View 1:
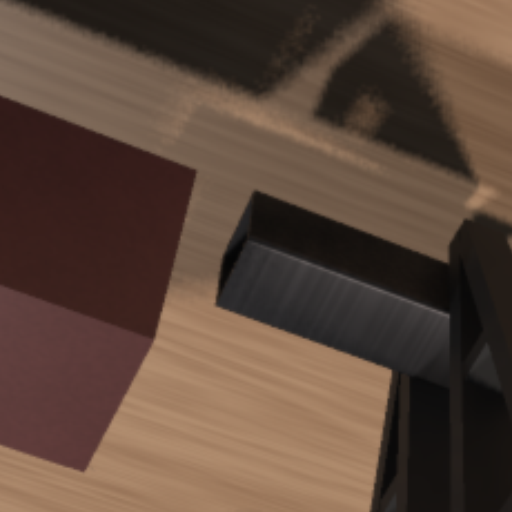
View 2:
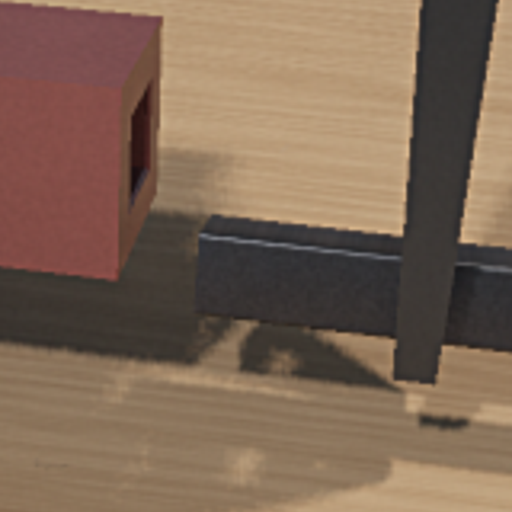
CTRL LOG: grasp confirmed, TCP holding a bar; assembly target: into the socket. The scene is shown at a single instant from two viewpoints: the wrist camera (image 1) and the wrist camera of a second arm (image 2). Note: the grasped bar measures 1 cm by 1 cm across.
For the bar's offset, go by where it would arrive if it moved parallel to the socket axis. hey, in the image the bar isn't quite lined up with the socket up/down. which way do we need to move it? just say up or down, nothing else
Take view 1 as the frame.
down
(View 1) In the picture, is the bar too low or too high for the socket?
It's too high in the picture.
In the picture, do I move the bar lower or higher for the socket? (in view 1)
Move it lower in the picture.
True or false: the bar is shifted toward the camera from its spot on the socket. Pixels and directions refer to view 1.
False
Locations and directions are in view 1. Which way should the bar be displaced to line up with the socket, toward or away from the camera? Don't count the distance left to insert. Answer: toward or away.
toward
